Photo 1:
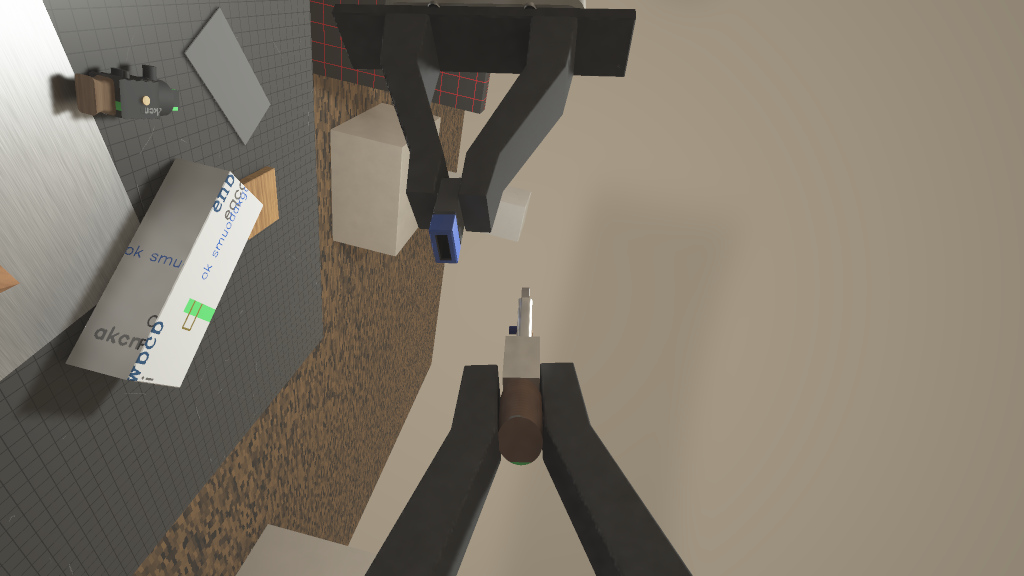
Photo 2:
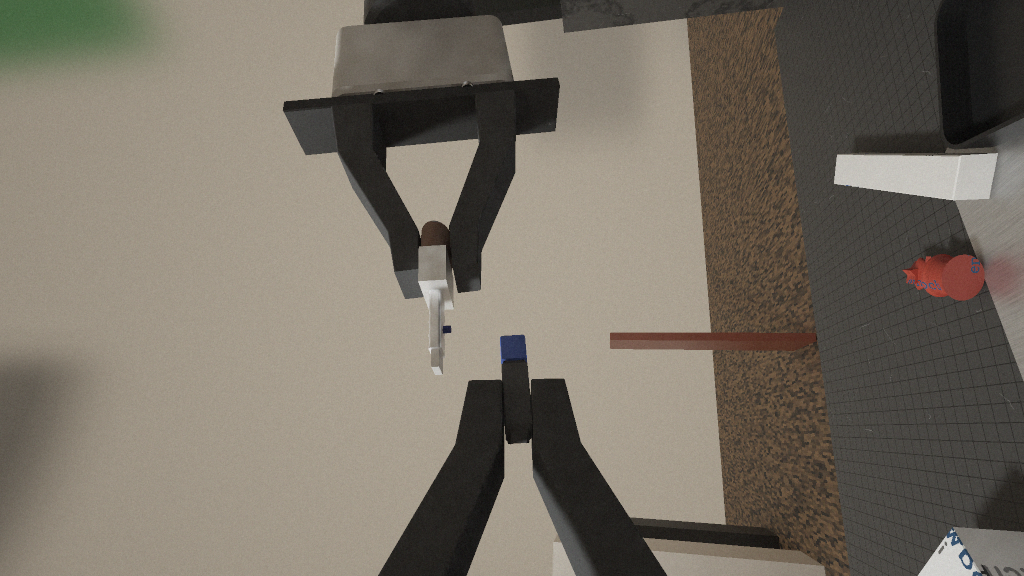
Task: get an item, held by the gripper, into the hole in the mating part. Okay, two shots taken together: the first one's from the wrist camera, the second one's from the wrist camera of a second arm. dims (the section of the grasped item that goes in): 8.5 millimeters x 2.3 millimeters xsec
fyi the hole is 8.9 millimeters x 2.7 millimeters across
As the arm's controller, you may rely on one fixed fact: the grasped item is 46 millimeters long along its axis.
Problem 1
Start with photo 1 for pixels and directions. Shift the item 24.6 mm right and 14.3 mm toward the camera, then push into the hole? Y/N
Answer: No. That move goes the wrong way. Swing the item's back end 6 degrees away from the camera, pivoting on its tip. Shift the item 24.6 mm left and 14.3 mm toward the camera. Then guide it straight in.
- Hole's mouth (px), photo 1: (443, 248)
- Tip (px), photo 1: (525, 297)
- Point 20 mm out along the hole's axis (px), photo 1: (431, 306)
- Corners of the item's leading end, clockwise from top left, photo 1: (522, 287), (529, 287), (529, 307), (522, 307)
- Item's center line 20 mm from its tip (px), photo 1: (523, 350)
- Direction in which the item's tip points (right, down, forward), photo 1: [0.05, -0.68, 0.73]
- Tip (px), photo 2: (437, 371)
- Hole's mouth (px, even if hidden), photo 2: (512, 345)
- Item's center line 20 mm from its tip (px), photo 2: (437, 309)
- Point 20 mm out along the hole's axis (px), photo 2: (507, 282)
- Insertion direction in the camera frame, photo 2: [0.06, 0.84, -0.55]
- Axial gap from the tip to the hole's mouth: 2.0 mm
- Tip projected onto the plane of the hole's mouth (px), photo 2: (437, 377)
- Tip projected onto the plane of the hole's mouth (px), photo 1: (526, 292)
